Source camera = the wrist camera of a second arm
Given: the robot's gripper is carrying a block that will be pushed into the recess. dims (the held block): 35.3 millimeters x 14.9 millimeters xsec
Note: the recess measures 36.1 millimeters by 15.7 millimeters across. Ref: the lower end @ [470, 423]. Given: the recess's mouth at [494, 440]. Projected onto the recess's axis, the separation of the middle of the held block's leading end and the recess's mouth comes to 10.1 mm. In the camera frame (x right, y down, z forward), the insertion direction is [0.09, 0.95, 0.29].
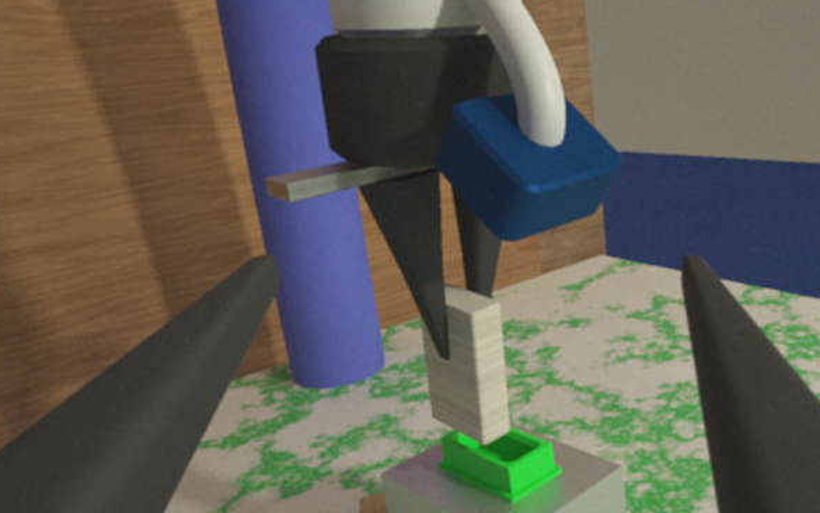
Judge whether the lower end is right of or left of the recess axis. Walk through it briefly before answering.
Lower end at [470, 423], recess at [494, 440]
Gap along the axis ≈ 10.1 mm
Pushed straight in, it lands at [473, 445]
Its miss has a component of 22.1 px left
Scale that way ≈ 2.37 px/mm
Offset = 22.1 / 2.37 = 9.3 mm
Answer: Left

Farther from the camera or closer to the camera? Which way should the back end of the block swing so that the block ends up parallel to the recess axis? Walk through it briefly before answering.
If it were straight, the block would be seen about 64° from end-on
It's seen about 59° from end-on
Its back end leans 64 - 59 = 5° closer to the camera, so its lower end points farther from the camera
Answer: Farther

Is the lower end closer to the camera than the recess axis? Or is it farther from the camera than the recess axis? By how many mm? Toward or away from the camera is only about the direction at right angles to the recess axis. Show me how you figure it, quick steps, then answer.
Lower end at [470, 423], recess at [494, 440]
Gap along the axis ≈ 10.1 mm
Pushed straight in, it lands at [473, 445]
Its miss has a component of 0.8 px closer to the camera
Scale that way ≈ 1.12 px/mm
Offset = 0.8 / 1.12 = 0.7 mm
Answer: 0.7 mm closer

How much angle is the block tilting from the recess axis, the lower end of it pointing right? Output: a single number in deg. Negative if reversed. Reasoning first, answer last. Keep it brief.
Lower end at [470, 423]
50 mm back along its center line: [459, 315]
If it were straight, that would be at [453, 313]
The difference has a component of 5.5 px right
At about 2.52 px/mm, that's 5.5 / 2.52 = 2.2 mm
Its back end leans asin(2.2 / 50) = 3° that way, so its lower end points left
Answer: -3
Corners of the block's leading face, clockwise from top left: [431, 417], [457, 404], [509, 431], [484, 445]
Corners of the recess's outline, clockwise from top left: [454, 436], [481, 422], [537, 444], [509, 460]
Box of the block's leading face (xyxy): [431, 404, 509, 445]
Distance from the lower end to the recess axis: 9.3 mm
